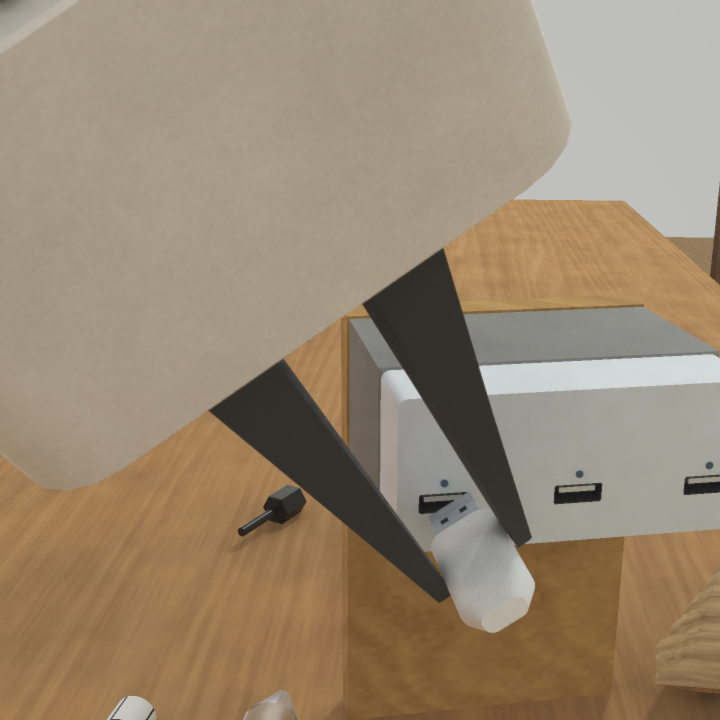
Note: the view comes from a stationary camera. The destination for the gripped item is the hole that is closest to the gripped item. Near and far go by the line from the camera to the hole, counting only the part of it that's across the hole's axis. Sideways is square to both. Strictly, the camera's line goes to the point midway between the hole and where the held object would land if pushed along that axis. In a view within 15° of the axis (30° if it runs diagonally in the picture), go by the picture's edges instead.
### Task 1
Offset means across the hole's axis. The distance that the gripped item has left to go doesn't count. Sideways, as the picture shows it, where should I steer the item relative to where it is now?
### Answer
Further left
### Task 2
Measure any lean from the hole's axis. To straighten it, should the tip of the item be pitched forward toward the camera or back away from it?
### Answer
The tip should be pitched back away from the camera.
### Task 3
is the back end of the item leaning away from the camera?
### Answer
yes
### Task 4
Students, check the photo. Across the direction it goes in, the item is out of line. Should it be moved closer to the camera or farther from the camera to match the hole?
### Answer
Closer
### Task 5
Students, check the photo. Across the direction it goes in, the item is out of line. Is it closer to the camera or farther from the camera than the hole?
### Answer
Farther
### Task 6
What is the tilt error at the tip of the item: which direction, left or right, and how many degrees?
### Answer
Right, 2°
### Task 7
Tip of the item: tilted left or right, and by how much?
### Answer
Right by 2°
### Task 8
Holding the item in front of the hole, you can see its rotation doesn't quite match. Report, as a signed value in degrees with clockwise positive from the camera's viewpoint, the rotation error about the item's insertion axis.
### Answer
-32 degrees
